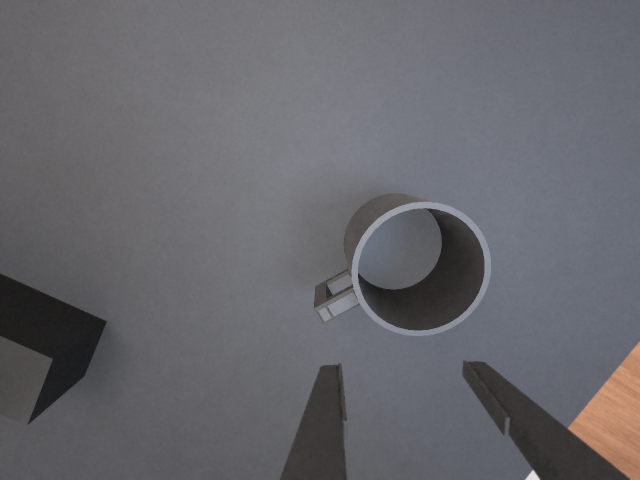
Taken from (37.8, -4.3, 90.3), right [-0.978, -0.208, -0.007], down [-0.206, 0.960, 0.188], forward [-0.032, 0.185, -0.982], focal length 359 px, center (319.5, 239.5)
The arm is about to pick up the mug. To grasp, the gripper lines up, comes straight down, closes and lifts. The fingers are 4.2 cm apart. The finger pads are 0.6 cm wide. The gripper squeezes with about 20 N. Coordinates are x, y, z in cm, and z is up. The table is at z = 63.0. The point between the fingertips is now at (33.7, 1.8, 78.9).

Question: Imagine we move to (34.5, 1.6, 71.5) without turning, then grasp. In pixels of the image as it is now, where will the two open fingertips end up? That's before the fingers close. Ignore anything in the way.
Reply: (320, 291) and (396, 289)

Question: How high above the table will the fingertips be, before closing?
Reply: 8.5 cm

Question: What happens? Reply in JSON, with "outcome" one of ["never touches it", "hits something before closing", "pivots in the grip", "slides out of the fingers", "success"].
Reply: {"outcome": "never touches it"}

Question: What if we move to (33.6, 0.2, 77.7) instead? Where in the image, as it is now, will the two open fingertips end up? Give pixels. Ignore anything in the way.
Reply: (351, 316) and (464, 313)

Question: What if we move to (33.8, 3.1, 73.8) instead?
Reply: (328, 338) and (413, 335)

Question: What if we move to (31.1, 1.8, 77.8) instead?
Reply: (405, 368) and (516, 365)

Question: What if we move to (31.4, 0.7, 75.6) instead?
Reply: (393, 316) and (490, 314)
